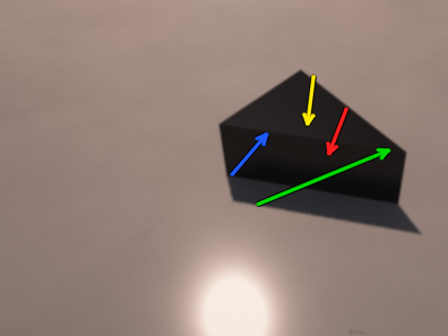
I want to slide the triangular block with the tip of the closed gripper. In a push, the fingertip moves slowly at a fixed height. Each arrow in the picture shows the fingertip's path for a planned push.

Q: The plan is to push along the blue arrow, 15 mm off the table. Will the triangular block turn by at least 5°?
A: Yes
